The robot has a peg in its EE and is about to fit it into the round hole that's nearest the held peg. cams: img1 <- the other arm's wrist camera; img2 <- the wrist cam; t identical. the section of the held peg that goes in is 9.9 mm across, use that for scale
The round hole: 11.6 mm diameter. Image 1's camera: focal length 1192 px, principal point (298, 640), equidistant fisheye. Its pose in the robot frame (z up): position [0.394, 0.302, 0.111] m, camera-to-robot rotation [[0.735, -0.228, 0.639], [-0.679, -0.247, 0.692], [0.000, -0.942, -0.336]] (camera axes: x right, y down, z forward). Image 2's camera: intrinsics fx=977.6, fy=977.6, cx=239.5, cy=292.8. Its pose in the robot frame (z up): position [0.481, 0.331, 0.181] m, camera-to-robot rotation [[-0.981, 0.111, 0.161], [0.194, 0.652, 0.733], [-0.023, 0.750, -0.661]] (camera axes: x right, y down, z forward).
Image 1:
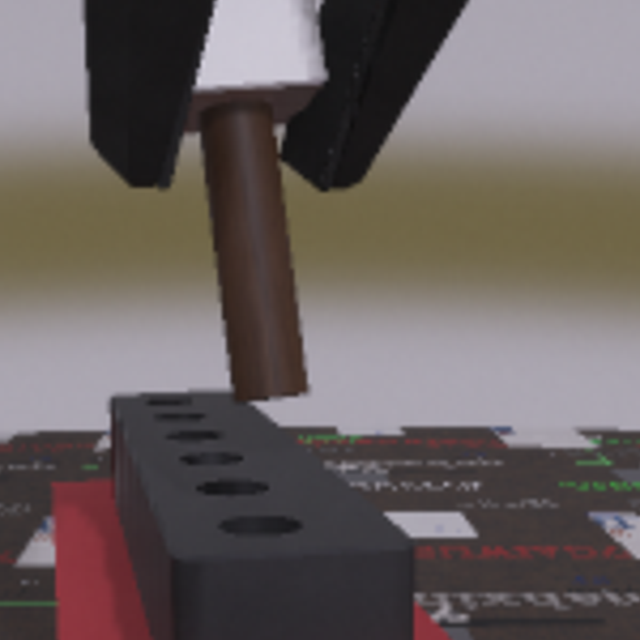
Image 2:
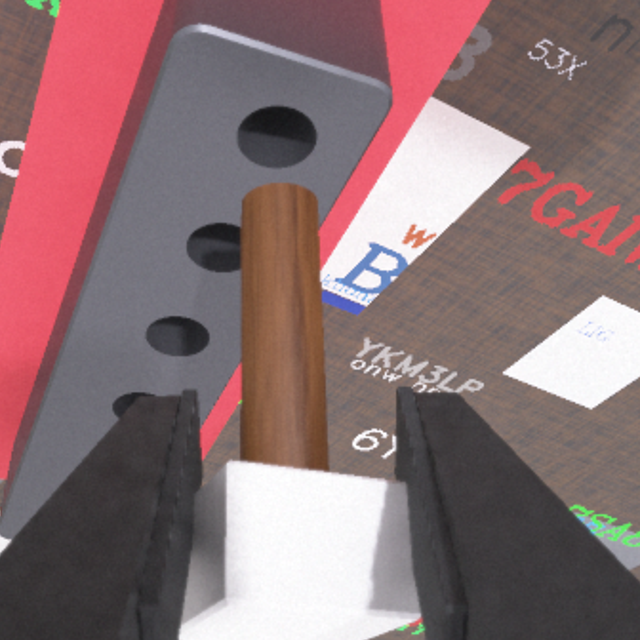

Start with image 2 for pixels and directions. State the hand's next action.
Swing the peg's back end 12° toward the camera, pivoting on its tip. Shift the peg 3.7 mm away from the camera. Then push it straight in.
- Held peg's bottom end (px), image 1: (271, 398)
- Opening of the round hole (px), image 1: (260, 525)
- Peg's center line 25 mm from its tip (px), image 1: (247, 211)
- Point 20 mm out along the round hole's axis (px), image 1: (258, 379)
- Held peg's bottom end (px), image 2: (279, 205)
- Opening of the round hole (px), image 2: (276, 138)
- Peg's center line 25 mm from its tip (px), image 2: (283, 382)
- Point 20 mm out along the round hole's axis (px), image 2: (277, 236)
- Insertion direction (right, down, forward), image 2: [0.02, -0.75, 0.66]
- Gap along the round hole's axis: 17.9 mm
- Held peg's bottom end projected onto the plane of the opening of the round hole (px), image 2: (279, 117)
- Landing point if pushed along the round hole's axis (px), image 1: (272, 531)
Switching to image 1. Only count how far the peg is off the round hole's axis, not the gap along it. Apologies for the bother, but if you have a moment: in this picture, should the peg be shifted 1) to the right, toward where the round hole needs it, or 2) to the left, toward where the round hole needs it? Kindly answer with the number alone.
2
